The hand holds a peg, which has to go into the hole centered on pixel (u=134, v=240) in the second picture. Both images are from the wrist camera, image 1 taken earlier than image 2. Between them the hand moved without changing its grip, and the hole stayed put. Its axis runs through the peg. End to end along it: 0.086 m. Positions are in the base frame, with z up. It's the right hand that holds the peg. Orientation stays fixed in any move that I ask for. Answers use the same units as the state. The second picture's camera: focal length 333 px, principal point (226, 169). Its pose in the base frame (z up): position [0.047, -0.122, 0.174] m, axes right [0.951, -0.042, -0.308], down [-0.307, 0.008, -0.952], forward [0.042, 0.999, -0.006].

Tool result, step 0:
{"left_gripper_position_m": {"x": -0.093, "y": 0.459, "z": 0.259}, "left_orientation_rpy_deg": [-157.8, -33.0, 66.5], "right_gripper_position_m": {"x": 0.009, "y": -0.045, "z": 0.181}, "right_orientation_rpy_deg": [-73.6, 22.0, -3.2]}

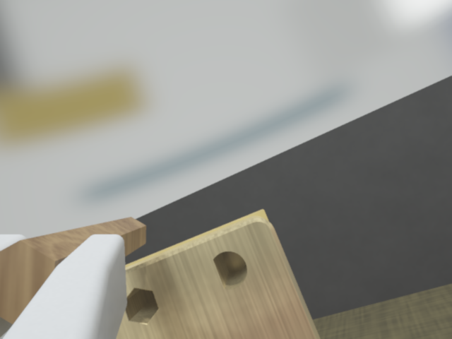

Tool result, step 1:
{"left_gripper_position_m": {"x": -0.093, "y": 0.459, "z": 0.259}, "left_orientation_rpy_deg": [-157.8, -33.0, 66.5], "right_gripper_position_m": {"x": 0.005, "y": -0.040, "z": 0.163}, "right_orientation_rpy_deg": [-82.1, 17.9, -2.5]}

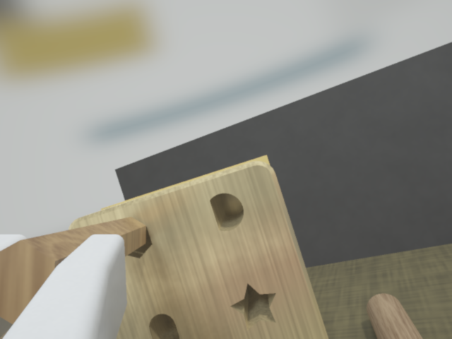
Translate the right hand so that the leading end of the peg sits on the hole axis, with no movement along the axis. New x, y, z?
{"x": 0.005, "y": -0.040, "z": 0.160}

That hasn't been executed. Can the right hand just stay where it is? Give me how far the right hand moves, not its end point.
{"x": 0.000, "y": 0.000, "z": 0.000}
